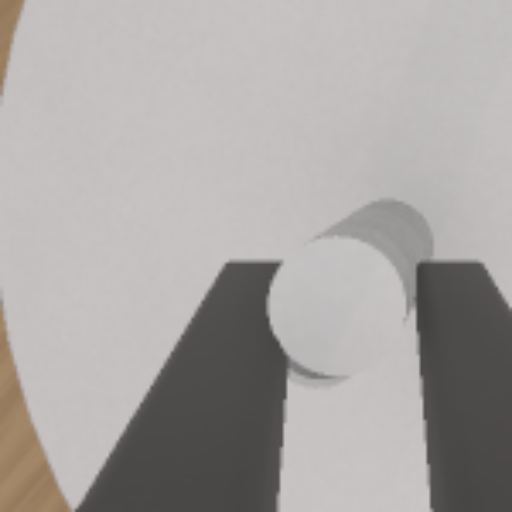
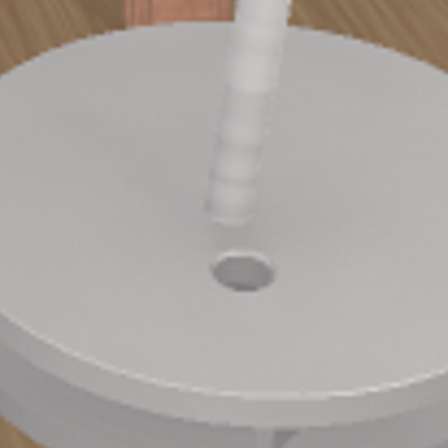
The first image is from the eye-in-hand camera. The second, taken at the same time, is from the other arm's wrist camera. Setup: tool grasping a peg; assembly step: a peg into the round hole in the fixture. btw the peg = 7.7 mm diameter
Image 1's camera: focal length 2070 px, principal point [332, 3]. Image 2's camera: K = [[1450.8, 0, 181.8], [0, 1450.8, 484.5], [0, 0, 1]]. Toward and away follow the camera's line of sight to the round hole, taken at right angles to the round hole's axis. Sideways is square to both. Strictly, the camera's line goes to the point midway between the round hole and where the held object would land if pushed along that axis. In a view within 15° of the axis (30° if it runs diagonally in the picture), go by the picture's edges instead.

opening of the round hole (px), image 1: [314, 326]
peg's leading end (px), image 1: [387, 246]
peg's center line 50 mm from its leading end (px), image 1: [346, 294]
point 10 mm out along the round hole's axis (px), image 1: [274, 341]
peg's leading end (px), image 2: [226, 214]
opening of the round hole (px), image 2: [243, 270]
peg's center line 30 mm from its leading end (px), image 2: [260, 24]
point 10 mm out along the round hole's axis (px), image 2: [248, 216]
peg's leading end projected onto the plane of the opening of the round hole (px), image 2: [225, 230]
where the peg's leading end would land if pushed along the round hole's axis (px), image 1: [398, 242]

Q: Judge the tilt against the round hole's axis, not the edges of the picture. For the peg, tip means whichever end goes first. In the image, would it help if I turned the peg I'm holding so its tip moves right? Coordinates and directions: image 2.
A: Yes

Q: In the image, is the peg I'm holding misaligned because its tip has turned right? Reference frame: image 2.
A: No

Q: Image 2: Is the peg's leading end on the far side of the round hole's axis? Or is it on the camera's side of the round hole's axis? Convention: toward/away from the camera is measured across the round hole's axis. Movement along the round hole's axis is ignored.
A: far side

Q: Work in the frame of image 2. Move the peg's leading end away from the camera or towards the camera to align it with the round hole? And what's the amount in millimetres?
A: towards, 9.9 mm

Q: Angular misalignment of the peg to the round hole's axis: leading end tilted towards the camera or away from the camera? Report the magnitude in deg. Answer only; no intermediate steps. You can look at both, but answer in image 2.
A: towards, 13°

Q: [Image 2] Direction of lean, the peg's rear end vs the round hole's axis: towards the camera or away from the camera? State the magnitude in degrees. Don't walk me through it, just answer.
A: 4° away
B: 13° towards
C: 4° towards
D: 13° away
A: D

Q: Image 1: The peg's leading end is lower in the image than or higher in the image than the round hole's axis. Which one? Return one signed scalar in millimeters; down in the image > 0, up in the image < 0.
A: -4.4

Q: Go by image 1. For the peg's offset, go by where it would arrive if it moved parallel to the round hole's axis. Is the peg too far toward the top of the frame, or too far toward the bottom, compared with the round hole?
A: Too far toward the top
